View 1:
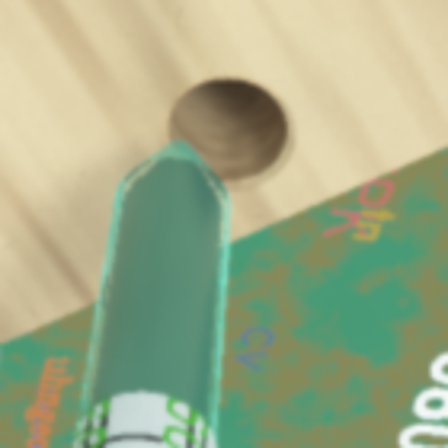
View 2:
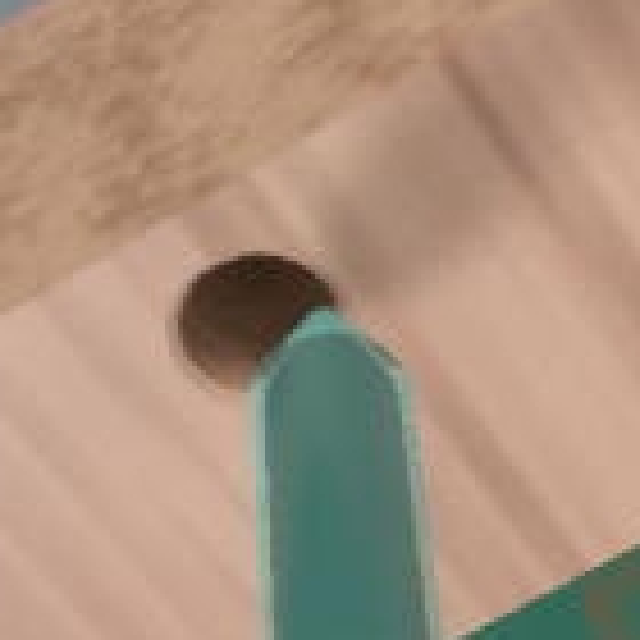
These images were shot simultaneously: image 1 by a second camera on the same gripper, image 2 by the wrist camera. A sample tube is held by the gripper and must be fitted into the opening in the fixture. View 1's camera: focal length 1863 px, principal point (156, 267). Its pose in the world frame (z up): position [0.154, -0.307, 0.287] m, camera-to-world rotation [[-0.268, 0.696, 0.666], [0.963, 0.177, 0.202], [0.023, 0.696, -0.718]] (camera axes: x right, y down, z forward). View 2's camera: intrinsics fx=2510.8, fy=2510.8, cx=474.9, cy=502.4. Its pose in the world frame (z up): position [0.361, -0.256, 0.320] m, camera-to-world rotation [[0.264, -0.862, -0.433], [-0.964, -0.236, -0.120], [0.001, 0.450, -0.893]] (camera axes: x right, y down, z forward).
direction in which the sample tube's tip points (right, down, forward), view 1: [0.07, -0.57, 0.82]
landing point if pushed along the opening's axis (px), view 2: (323, 313)
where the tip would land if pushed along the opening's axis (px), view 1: (179, 143)
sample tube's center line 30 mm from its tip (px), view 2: (343, 543)
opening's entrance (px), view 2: (260, 330)
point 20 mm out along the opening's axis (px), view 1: (219, 235)

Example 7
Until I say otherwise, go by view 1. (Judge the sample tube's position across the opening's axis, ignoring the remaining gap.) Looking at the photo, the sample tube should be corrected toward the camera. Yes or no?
Yes
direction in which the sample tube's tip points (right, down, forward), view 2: [-0.09, -0.58, 0.81]
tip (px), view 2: (324, 325)
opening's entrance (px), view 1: (227, 134)
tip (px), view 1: (178, 152)
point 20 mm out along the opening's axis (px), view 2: (266, 469)
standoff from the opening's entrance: 0.2 cm
